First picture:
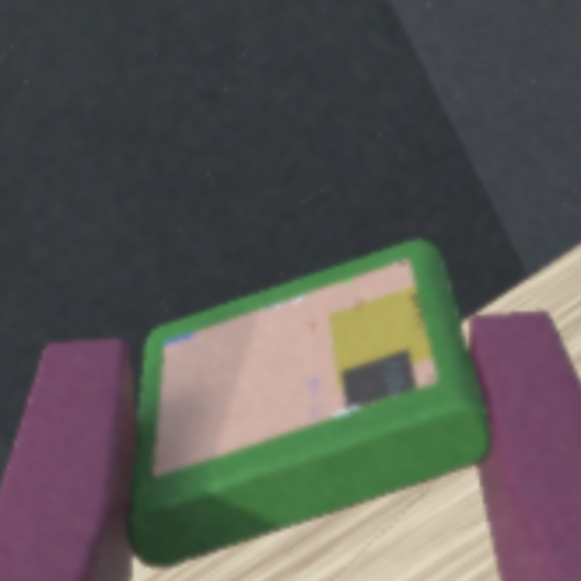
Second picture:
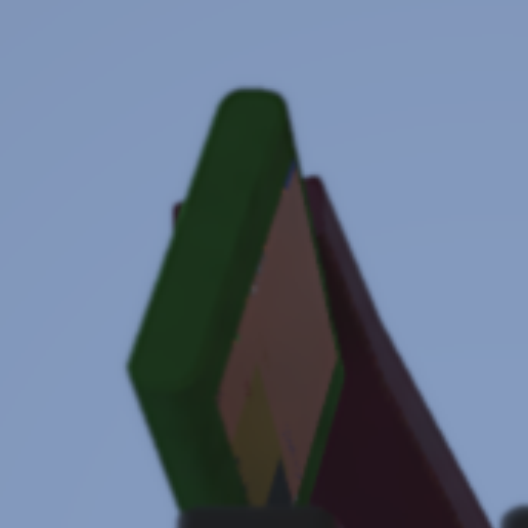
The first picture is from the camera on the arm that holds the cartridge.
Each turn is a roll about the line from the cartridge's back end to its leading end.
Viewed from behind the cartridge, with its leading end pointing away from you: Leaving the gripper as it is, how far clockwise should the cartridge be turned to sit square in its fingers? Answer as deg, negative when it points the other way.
+15.9
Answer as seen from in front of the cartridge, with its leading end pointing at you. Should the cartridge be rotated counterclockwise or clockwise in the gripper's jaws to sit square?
counterclockwise
